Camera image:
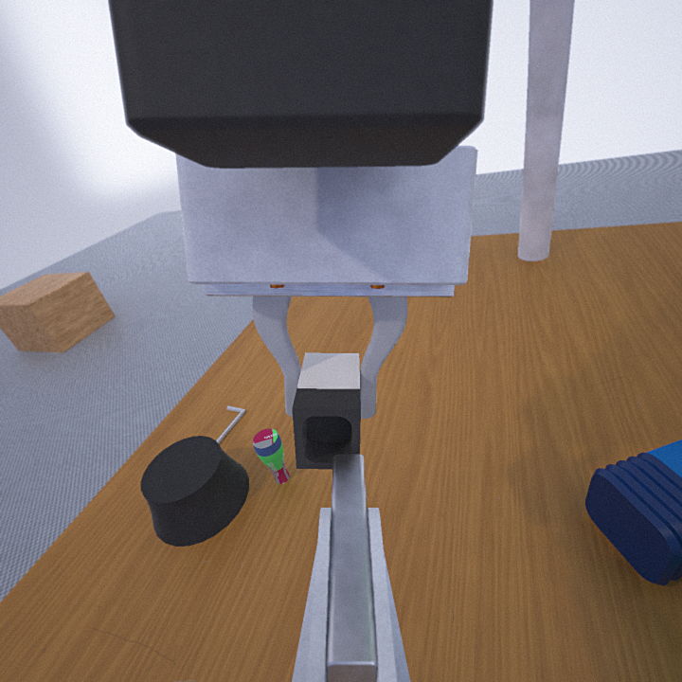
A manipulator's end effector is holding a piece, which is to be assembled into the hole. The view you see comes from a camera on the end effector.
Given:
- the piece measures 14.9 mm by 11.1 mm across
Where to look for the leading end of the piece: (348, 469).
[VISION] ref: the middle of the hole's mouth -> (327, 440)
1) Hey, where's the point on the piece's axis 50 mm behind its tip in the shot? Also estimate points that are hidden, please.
(350, 621)

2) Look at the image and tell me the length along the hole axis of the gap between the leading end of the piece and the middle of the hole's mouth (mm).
2.1 mm

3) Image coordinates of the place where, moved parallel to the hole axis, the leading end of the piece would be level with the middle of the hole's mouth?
(348, 465)

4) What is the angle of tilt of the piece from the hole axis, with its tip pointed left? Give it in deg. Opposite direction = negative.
1

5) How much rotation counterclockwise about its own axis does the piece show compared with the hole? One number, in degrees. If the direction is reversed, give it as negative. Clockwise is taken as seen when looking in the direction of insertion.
0

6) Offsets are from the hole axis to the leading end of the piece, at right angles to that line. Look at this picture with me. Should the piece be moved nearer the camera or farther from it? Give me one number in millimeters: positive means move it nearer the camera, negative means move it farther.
+11.1 mm

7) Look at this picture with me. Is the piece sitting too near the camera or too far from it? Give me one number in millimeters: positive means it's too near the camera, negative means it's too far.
-11.1 mm

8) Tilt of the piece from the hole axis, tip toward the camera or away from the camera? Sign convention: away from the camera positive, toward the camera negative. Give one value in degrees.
0

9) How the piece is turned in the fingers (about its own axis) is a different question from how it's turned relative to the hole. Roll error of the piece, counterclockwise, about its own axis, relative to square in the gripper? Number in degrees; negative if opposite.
0

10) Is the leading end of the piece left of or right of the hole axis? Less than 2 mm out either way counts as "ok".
Right
